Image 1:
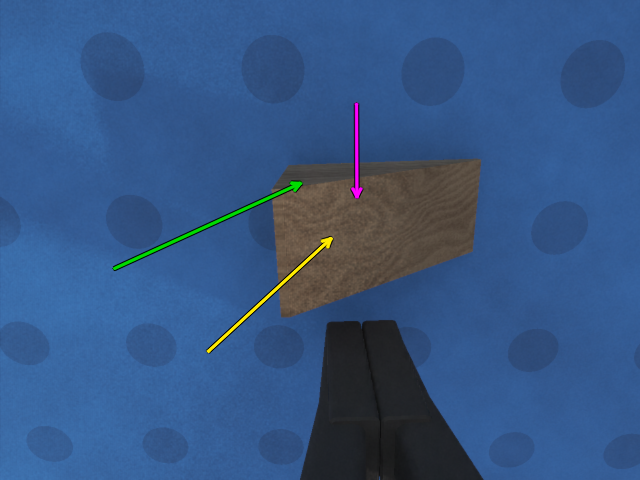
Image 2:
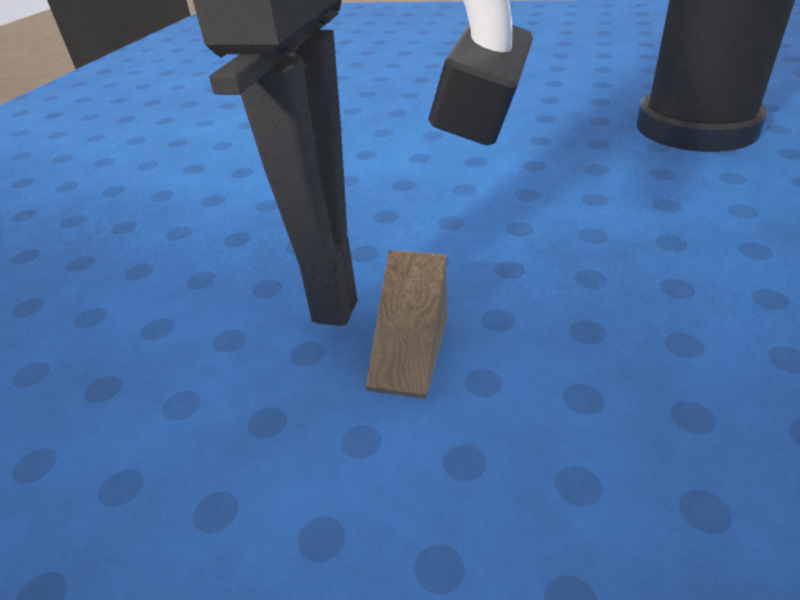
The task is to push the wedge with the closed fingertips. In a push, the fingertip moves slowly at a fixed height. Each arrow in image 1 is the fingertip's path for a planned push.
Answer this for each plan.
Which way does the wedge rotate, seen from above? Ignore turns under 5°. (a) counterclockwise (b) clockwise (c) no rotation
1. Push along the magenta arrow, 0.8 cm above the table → c
